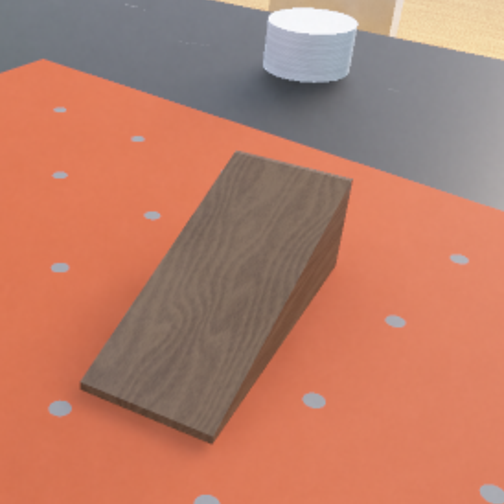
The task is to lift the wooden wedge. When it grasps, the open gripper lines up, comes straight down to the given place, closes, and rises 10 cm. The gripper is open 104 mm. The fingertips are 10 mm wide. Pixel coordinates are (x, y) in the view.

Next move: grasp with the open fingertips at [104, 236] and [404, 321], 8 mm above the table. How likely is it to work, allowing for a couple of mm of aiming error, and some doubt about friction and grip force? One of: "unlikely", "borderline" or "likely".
likely
